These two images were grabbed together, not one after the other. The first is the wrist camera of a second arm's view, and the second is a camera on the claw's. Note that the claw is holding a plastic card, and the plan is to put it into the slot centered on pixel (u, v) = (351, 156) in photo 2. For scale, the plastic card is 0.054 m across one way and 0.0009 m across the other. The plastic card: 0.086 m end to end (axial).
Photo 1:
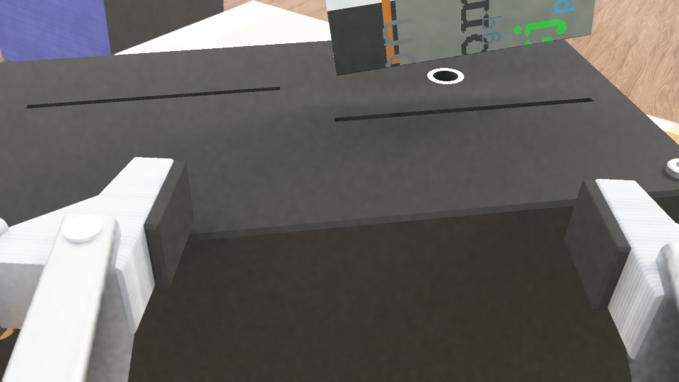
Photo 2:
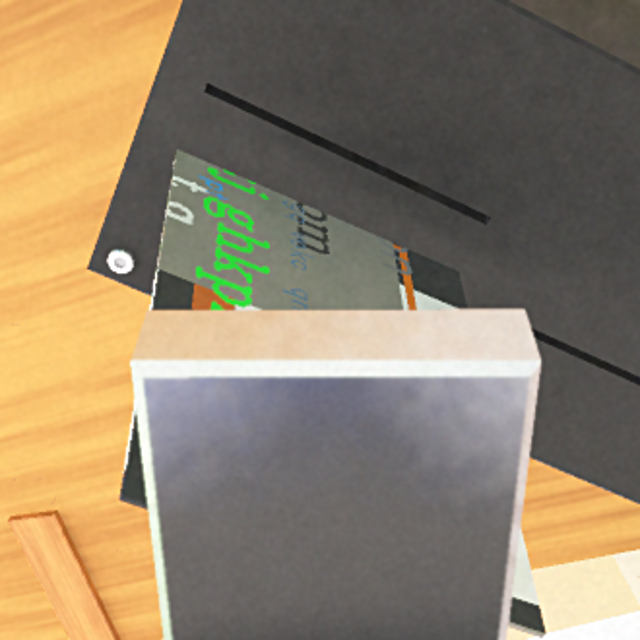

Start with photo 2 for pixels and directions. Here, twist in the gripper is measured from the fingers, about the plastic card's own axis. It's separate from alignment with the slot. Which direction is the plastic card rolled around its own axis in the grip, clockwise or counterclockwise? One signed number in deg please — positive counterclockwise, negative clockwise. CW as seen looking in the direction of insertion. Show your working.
Across its tip, its midline runs from [184, 154] to [450, 269]
Square in the fingers, that would run from [174, 217] to [471, 211]
So it's rolled about 26° clockwise
=> -26
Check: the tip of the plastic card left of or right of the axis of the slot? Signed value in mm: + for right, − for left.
-3.5
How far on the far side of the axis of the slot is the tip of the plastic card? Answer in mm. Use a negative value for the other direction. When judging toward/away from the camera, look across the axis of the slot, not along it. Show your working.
Photo 2: tip at [322, 214], slot at [351, 156]
Photo 1: tip at [463, 54], slot at [465, 109]
Let g be the gap along the axis, d the offset away from photo 2's camera, and s the offset to the right in photo 2
s ≈ -3.5 mm
In photo 2 it looks 10.1 mm out along the axis: 0.38 g + 0.93 d + 0.02 s = 10.1
In photo 1 it looks 11.3 mm out along the axis: 0.88 g + 0.38 d - 0.28 s = 11.3
Solving: g = 8.5 mm, d = 7.5 mm
=> 7.5
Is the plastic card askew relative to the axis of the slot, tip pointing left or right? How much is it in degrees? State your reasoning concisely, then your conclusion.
Tip at [322, 214]
20 mm back along its center line: [326, 274]
If it were straight, that would be at [314, 269]
The difference has a component of 13.0 px right
At about 6.3 px/mm, that's 13.0 / 6.3 = 2.1 mm
Its rear end leans asin(2.1 / 20) = 6° that way, so its tip points left
=> Left, 6°
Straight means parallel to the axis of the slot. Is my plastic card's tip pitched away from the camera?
No.
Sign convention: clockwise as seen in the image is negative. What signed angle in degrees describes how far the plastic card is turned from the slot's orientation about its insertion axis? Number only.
-2
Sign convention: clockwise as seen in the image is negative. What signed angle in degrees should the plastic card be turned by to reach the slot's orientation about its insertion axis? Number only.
2
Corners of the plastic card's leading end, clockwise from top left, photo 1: [342, 73], [582, 34], [584, 36], [343, 75]
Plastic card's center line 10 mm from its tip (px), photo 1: [462, 8]
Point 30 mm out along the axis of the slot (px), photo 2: [341, 233]
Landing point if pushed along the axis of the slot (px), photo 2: [326, 193]
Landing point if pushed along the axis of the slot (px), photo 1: [459, 91]
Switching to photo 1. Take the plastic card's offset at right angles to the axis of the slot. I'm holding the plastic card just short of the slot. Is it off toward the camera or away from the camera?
It's off away from the camera.
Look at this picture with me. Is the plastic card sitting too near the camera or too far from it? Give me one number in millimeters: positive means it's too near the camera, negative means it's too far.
-8.1 mm
